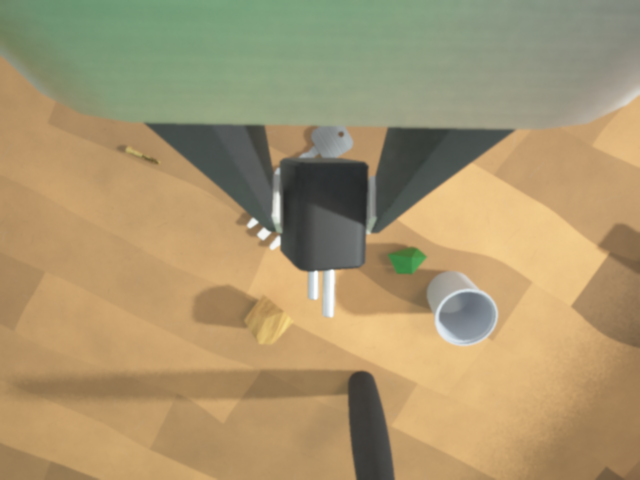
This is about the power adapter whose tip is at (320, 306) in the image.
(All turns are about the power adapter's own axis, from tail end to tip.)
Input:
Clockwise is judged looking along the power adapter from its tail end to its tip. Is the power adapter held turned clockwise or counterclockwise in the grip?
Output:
Counterclockwise
